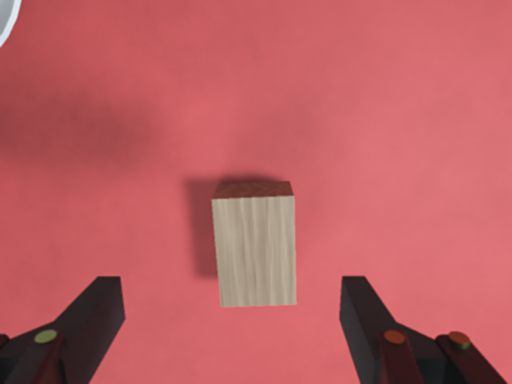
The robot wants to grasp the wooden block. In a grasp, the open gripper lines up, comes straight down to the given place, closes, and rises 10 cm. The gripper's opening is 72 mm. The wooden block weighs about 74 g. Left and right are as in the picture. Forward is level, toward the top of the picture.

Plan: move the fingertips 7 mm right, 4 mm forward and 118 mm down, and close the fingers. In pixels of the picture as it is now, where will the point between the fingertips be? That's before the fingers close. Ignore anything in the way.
(255, 187)

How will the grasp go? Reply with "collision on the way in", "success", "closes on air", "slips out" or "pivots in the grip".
success
